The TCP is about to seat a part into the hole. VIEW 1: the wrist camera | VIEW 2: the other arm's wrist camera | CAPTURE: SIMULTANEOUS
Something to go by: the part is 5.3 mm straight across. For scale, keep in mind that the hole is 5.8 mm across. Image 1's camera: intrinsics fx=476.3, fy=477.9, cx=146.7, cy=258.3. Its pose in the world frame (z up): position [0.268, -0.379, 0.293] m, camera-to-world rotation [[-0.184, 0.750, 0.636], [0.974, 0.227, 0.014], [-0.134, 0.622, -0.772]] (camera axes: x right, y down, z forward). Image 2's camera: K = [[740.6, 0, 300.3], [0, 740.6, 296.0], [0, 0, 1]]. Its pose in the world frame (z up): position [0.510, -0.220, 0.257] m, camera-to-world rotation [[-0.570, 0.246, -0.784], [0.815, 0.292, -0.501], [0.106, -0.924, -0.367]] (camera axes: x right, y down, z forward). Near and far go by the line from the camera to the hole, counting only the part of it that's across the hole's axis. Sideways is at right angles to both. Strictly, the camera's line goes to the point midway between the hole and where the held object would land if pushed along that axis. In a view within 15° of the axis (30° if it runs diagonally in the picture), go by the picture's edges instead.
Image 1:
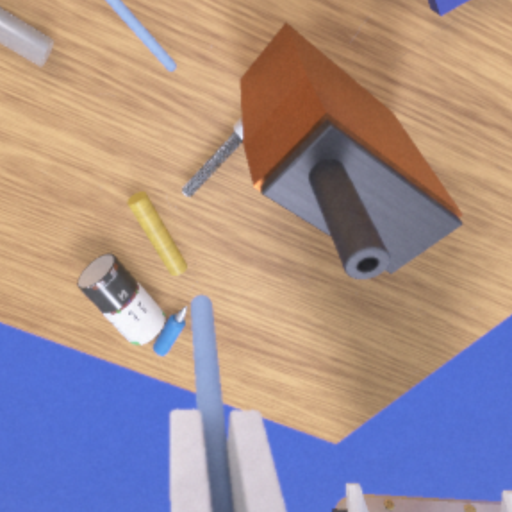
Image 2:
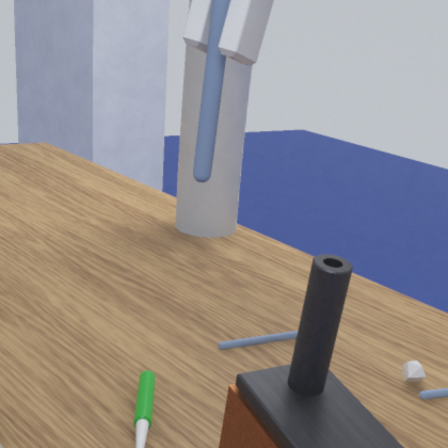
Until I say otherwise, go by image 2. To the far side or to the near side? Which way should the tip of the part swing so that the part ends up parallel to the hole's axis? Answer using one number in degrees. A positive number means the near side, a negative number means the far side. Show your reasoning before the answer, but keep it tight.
Tip at [201, 181]
50 mm back along its center line: [222, 2]
If it were straight, that would be at [222, 2]
The difference has a component of 0.0 px to the far side
At about 0.65 px/mm, that's 0.0 / 0.65 = 0.0 mm
Its back end leans asin(0.0 / 50) = 0° that way
=> 0
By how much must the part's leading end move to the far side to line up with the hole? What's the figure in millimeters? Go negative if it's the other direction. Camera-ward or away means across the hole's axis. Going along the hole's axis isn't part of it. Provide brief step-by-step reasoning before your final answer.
Image 2: tip at [201, 181], hole at [333, 262]
Image 1: tip at [200, 297], hole at [367, 264]
Let g be the gap along the axis, d the offset away from image 2's camera, and s the offset to the right in image 2
s ≈ -41.3 mm
In image 2 it looks 14.8 mm out along the axis: 0.91 g + 0.42 d + 0.05 s = 14.8
In image 1 it looks -6.9 mm out along the axis: 0.75 g - 0.65 d + 0.1 s = -6.9
Solving: g = 10.8 mm, d = 16.7 mm
=> -16.7
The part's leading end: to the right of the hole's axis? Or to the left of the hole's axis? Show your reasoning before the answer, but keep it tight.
Tip at [201, 181], hole at [333, 262]
Gap along the axis ≈ 10.7 mm
Pushed straight in, it lands at [196, 215]
Its miss has a component of 142.1 px left
Scale that way ≈ 3.44 px/mm
Offset = 142.1 / 3.44 = 41.3 mm
=> left
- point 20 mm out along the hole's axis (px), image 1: [395, 324]
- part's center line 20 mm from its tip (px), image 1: [206, 365]
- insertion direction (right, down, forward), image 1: [0.02, -0.68, 0.73]
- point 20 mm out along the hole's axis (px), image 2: [347, 197]
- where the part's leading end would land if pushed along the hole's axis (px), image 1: [198, 267]
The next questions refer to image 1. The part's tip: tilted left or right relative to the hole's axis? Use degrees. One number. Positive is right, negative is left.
0
